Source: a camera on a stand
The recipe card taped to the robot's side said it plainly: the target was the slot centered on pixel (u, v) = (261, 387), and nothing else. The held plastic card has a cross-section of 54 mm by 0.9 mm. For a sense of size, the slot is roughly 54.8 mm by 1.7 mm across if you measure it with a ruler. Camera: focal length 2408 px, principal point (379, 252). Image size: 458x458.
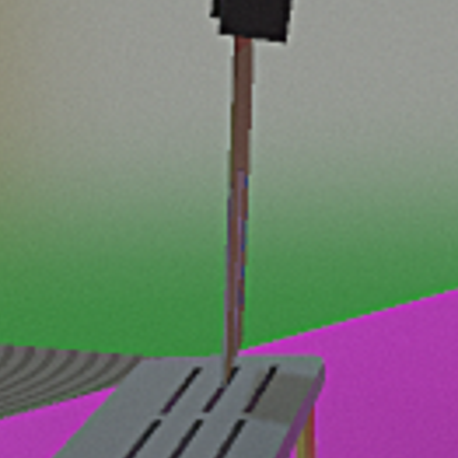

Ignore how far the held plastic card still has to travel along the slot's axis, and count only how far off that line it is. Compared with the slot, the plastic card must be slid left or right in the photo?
Right

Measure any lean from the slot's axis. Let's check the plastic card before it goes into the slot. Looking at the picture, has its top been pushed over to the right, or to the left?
Right
